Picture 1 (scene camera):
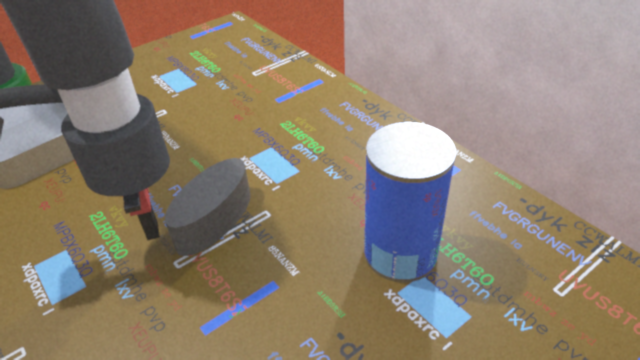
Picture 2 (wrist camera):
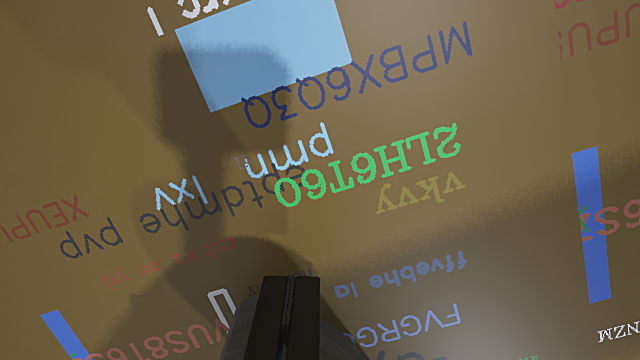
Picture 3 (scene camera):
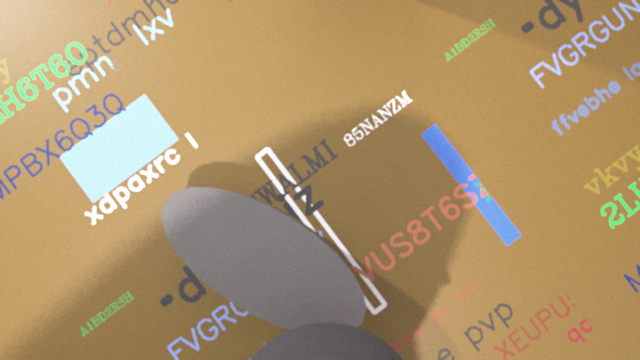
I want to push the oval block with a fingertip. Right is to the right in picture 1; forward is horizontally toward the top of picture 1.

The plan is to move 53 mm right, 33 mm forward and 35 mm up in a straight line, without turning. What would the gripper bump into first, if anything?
The oval block
